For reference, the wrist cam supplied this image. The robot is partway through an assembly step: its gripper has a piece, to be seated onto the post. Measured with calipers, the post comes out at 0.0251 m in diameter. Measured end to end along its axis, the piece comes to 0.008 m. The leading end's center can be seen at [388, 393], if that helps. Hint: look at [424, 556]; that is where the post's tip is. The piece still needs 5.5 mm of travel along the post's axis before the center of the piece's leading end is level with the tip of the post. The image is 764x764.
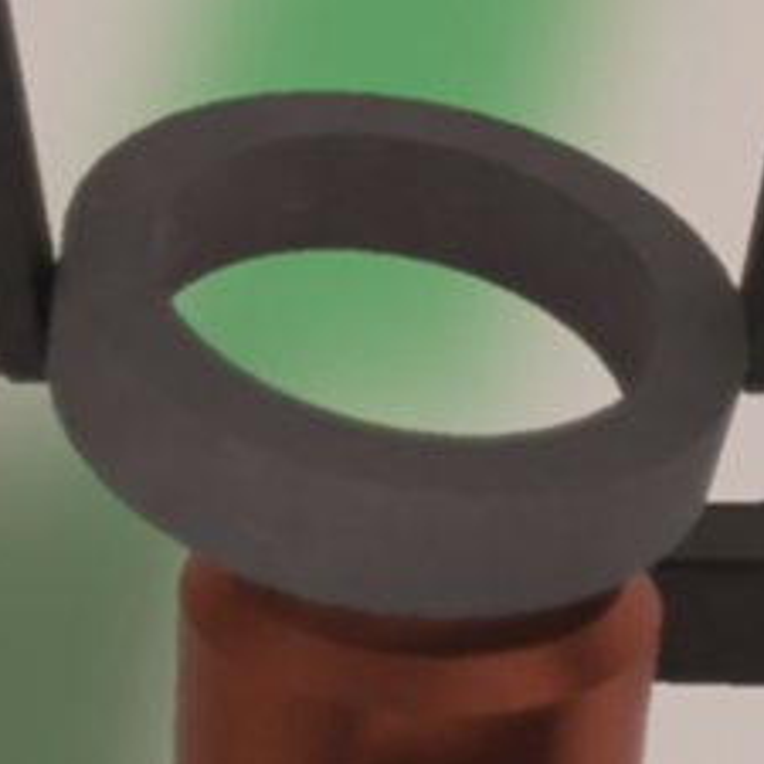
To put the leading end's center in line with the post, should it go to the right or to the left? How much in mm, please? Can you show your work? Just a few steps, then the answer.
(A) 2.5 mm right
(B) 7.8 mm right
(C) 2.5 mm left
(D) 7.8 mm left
Leading end at [388, 393], post at [424, 556]
Gap along the axis ≈ 5.5 mm
Pushed straight on, it lands at [382, 486]
Its miss has a component of 47.2 px to the left
Scale that way ≈ 18.88 px/mm
Offset = 47.2 / 18.88 = 2.5 mm
Final answer: A

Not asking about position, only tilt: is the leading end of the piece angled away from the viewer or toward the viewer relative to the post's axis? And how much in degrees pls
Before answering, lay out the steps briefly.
If it were straight, the piece would be seen about 66° from end-on
It's seen about 54° from end-on
Its rear end leans 66 - 54 = 12° toward the viewer, so its leading end points away from the viewer
Final answer: 12° away

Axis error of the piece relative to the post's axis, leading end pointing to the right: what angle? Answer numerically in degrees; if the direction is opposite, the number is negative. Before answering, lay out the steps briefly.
Leading end at [388, 393]
10 mm back along its center line: [421, 240]
If it were straight, that would be at [400, 219]
The difference has a component of 22.9 px to the right
At about 19.37 px/mm, that's 22.9 / 19.37 = 1.2 mm
Its rear end leans asin(1.2 / 10) = 7° that way, so its leading end points to the left
Final answer: -7

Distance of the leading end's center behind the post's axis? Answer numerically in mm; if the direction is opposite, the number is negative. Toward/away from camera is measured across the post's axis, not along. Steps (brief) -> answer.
Leading end at [388, 393], post at [424, 556]
Gap along the axis ≈ 5.5 mm
Pushed straight on, it lands at [382, 486]
Its miss has a component of 67.2 px away from the viewer
Scale that way ≈ 8.48 px/mm
Offset = 67.2 / 8.48 = 7.9 mm
Final answer: 7.9
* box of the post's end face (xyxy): [219, 468, 625, 658]
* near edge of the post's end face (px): [419, 657]
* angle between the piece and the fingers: 24°
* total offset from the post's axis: 8.3 mm
